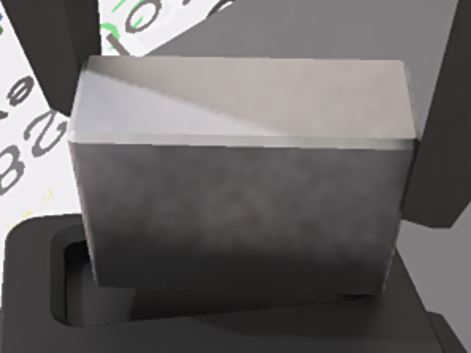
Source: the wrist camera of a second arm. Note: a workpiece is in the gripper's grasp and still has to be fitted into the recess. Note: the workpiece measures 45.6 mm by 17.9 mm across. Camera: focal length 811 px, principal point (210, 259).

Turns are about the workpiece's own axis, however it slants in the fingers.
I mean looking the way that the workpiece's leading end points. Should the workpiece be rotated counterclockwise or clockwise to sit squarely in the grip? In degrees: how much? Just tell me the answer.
clockwise, 21.1°
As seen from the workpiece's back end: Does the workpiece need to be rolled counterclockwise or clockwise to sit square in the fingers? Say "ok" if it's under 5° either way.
clockwise
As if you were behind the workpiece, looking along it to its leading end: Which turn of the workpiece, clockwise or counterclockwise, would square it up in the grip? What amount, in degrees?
clockwise, 21.1°
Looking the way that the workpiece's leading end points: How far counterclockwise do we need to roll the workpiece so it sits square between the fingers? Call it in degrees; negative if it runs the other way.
-21.1
